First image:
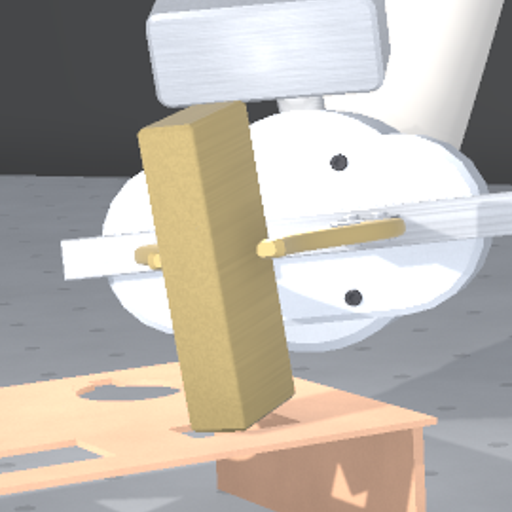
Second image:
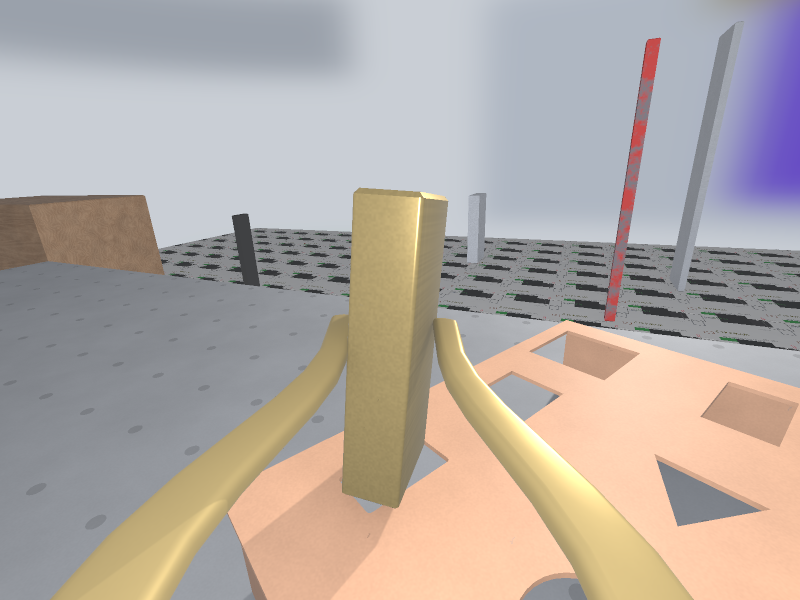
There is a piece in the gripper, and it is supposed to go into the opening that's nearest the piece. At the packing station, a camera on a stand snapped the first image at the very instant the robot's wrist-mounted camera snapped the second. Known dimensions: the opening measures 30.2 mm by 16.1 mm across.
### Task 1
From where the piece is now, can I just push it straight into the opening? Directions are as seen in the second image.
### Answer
Not yet. Swing the piece's upper end 6 degrees left and 5 degrees towards the camera, pivoting on its lower end. Twist it 34 degrees clockwise, as seen from its upper end. Shift the piece 2 mm right and 2 mm away from the camera. Then guide it straight in.
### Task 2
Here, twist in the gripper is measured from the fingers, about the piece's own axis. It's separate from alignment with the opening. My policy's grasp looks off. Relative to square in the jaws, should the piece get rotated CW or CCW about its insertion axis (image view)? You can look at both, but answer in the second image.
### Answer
CCW
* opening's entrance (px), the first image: (234, 425)
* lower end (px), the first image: (244, 415)
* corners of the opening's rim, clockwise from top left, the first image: (167, 428), (271, 412), (302, 422), (196, 438)
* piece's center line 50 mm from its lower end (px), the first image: (210, 224)
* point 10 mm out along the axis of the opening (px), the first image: (232, 386)
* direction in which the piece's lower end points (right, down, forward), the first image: [0.19, 0.96, 0.21]
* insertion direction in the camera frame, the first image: [0.07, 0.98, 0.16]
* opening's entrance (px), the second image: (395, 469)
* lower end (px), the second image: (386, 468)
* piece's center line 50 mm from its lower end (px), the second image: (398, 304)
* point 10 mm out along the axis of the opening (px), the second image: (393, 441)
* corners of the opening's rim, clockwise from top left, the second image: (337, 478), (415, 433), (450, 459), (368, 514)
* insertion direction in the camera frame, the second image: [0.03, 0.94, 0.34]
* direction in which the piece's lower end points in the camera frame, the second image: [-0.07, 0.96, 0.25]
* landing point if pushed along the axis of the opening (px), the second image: (387, 474)
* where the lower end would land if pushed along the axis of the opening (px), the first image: (245, 423)
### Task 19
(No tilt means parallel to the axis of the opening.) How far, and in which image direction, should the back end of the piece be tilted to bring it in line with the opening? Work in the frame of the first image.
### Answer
7° to the right
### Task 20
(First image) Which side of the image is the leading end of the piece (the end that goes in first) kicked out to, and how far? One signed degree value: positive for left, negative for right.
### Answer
-7°
